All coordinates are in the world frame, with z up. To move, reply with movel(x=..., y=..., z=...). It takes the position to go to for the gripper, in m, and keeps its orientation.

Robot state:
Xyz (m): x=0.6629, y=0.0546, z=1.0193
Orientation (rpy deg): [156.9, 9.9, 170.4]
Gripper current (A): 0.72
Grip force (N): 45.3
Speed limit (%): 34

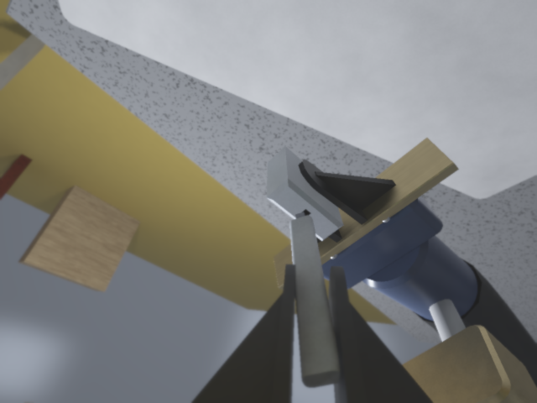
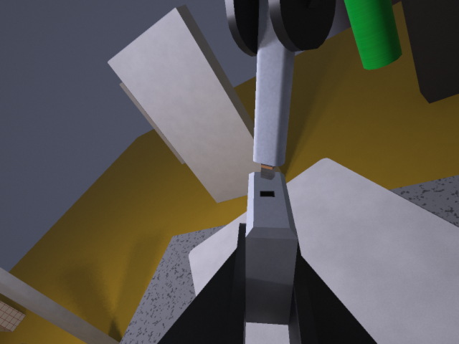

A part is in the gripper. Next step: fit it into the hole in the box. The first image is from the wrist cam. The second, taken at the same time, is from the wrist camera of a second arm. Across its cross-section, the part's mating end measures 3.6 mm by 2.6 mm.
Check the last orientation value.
[156.9, 9.9, 170.4]
